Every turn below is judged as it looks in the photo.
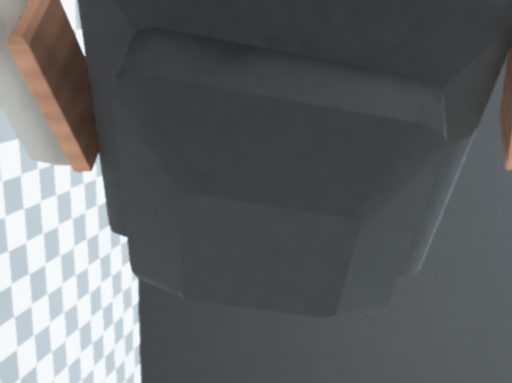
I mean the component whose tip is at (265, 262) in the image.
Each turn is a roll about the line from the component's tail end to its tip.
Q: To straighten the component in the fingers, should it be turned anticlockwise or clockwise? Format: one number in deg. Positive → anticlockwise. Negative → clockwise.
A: 13
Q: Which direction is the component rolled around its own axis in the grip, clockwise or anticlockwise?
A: clockwise
